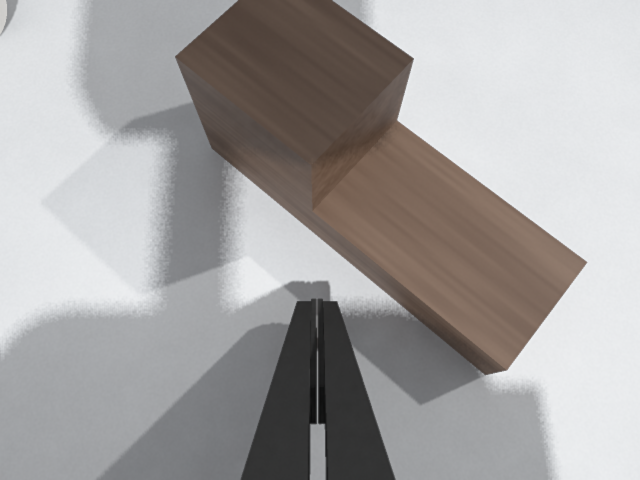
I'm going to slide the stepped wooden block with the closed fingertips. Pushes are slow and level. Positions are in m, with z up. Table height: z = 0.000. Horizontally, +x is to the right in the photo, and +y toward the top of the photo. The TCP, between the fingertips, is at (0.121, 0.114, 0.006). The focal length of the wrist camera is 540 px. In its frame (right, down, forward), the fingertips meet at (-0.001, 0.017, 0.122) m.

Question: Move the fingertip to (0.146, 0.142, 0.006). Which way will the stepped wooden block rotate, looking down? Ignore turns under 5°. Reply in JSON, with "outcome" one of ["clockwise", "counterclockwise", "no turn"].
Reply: {"outcome": "counterclockwise"}
